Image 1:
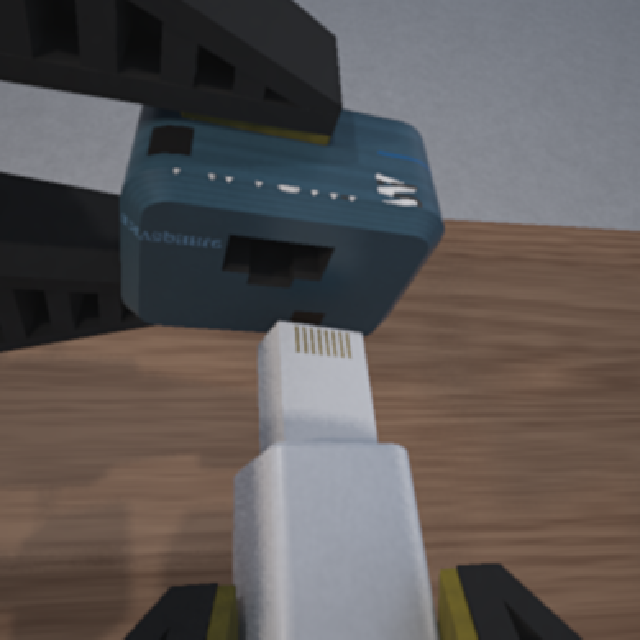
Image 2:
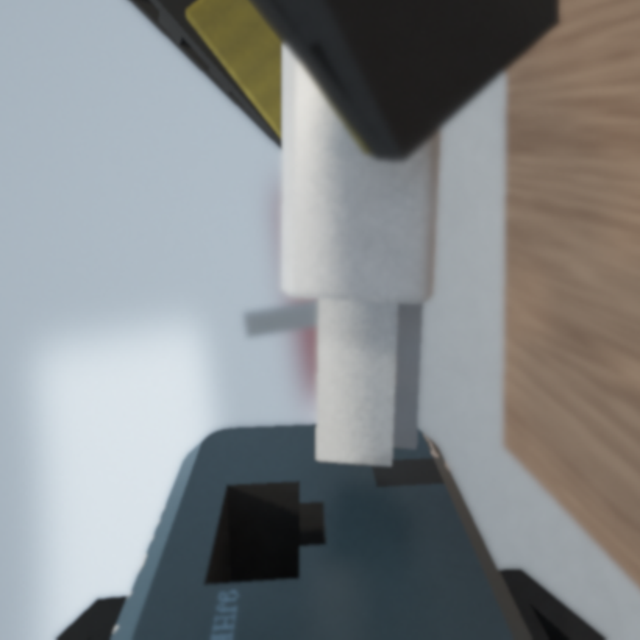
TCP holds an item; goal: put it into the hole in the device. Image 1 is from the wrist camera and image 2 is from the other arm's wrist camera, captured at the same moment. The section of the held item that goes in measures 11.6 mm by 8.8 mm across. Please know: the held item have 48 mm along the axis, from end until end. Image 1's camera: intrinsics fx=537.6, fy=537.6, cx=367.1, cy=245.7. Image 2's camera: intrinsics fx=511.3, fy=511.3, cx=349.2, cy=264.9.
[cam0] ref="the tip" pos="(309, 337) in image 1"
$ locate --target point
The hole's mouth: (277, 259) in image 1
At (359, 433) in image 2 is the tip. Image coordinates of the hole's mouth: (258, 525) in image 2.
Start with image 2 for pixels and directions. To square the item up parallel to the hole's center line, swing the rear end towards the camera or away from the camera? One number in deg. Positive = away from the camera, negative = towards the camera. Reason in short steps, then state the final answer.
Tip at (359, 433)
20 mm back along its center line: (365, 229)
If it were straight, that would be at (362, 230)
The difference has a component of 1.8 px away from the camera
At about 1.85 px/mm, that's 1.8 / 1.85 = 1.0 mm
Its rear end leans asin(1.0 / 20) = 3° that way, so its tip points towards the camera
Answer: -3
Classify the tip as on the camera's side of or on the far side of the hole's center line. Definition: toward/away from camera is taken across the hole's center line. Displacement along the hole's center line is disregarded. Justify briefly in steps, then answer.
Image 2: tip at (359, 433), hole at (258, 525)
Image 1: tip at (309, 337), hole at (277, 259)
Let g be the gap along the axis, d the offset away from image 2's camera, and s the offset to the right in image 2
s ≈ 9.4 mm
In image 2 it looks 6.9 mm out along the axis: 0.79 g + 0.61 d - 0.07 s = 6.9
In image 1 it looks 4.0 mm across the axis (right is positive): 0.98 d - 0.22 s = 4.0
Solving: g = 4.8 mm, d = 6.2 mm
Answer: far side
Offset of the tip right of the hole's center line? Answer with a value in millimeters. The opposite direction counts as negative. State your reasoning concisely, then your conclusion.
Tip at (359, 433), hole at (258, 525)
Gap along the axis ≈ 4.8 mm
Pushed straight in, it lands at (359, 477)
Its miss has a component of 101.0 px right
Scale that way ≈ 10.78 px/mm
Offset = 101.0 / 10.78 = 9.4 mm
Answer: 9.4
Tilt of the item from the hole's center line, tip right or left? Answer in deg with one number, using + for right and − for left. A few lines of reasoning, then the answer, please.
Tip at (359, 433)
20 mm back along its center line: (365, 229)
If it were straight, that would be at (362, 230)
The difference has a component of 4.7 px right
At about 10.93 px/mm, that's 4.7 / 10.93 = 0.4 mm
Its rear end leans asin(0.4 / 20) = 1° that way, so its tip points left
Answer: -1
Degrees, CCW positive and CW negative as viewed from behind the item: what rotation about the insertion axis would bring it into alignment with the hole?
12°
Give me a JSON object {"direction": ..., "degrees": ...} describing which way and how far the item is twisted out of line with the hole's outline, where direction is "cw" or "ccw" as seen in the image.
{"direction": "cw", "degrees": 12}
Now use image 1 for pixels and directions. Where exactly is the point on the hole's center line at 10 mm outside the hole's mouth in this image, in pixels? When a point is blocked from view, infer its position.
(277, 335)
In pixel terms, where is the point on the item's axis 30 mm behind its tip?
(334, 620)
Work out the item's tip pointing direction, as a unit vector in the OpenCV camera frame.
[-0.14, -0.81, 0.57]
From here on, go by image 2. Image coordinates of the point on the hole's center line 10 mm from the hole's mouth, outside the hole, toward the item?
(254, 419)
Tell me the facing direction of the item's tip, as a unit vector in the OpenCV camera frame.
[-0.02, 0.99, 0.15]
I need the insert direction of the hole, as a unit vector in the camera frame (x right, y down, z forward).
[-0.01, 0.98, 0.20]
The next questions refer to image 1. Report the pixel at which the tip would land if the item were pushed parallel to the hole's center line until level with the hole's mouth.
(308, 305)
